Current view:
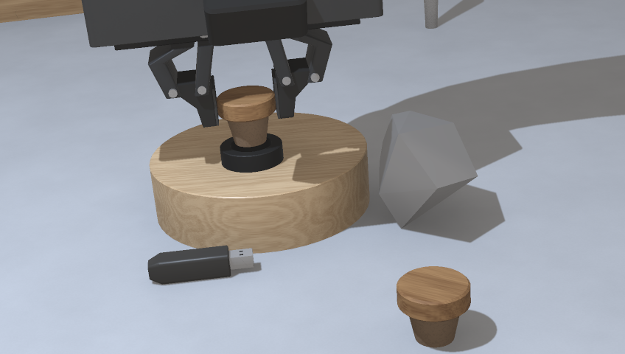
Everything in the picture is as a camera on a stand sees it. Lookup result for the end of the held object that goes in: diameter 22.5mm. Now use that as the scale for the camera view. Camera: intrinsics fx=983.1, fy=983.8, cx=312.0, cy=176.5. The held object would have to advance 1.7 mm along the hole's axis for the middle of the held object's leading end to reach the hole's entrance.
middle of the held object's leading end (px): (250, 140)
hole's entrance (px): (250, 143)
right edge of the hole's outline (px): (271, 141)
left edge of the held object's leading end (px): (234, 142)
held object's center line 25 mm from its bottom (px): (245, 97)
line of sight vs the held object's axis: 68°
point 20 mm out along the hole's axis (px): (247, 109)
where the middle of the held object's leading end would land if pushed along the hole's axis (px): (250, 143)
